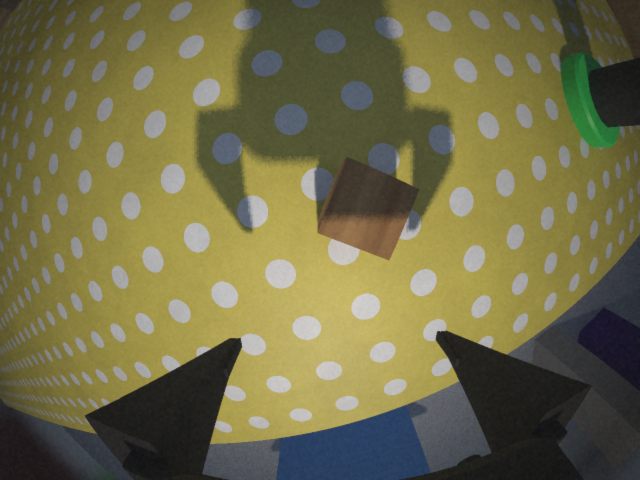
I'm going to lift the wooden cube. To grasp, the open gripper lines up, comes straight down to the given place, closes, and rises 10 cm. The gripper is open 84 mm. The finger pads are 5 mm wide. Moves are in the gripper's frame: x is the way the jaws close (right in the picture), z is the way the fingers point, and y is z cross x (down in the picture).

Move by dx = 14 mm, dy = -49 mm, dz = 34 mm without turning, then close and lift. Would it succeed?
Yes

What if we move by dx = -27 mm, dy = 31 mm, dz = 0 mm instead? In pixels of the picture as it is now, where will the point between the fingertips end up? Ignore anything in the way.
[282, 394]

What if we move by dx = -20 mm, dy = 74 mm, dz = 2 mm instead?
[302, 439]
